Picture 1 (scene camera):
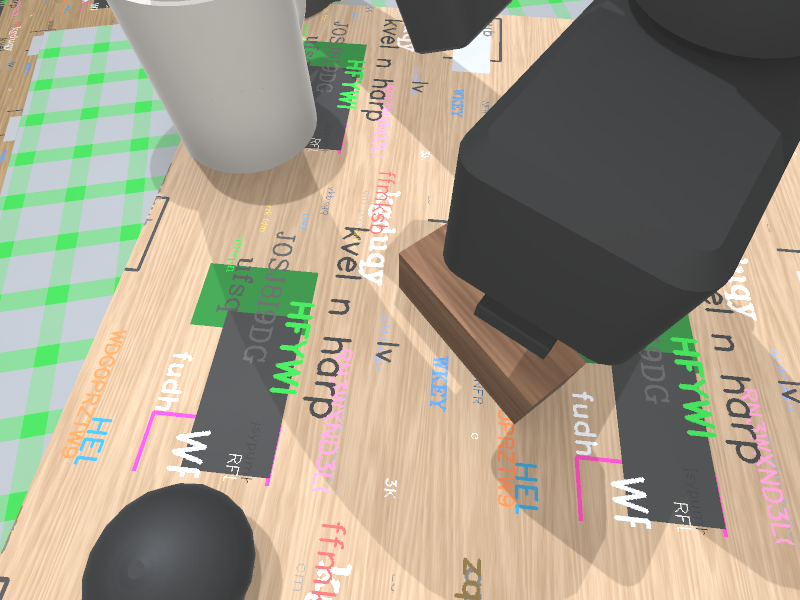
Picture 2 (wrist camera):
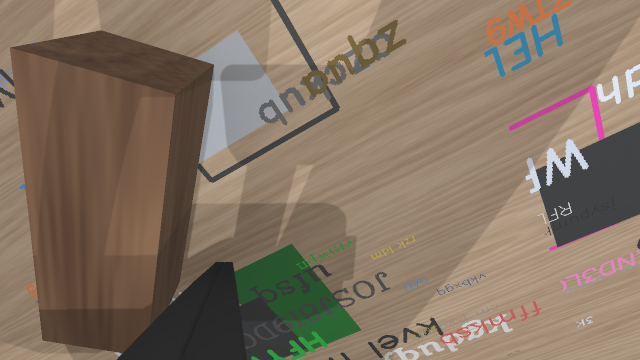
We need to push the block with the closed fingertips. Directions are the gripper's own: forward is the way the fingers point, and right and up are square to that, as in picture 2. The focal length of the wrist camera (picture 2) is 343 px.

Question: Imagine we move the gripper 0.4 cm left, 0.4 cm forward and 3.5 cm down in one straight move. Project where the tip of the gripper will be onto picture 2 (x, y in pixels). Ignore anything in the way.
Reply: [228, 333]

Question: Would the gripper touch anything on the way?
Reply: No.

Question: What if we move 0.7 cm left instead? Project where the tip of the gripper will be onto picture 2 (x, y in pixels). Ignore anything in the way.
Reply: [202, 267]
